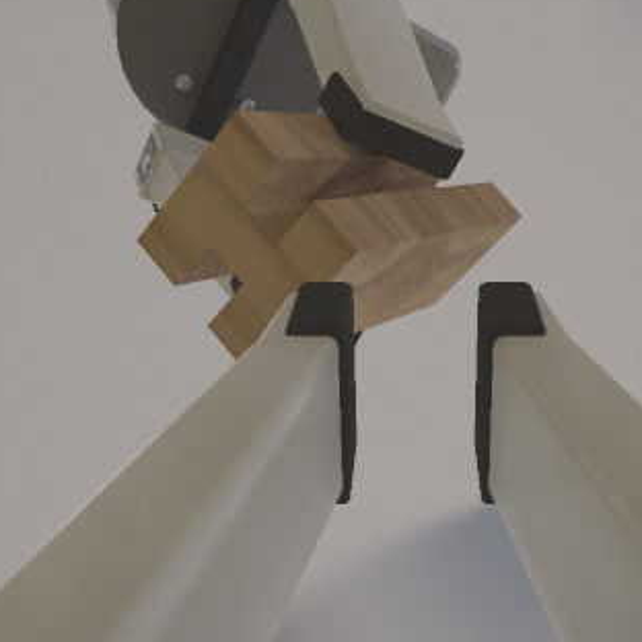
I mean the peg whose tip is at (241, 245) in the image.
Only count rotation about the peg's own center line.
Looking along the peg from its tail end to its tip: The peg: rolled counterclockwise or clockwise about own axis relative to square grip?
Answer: Counterclockwise
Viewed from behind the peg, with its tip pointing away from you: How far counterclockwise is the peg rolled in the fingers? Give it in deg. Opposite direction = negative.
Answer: 14
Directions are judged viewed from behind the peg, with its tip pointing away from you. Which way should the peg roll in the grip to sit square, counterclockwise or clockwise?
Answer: Clockwise
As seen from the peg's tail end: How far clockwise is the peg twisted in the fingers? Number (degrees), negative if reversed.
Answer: -14
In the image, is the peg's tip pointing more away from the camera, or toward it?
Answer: Toward
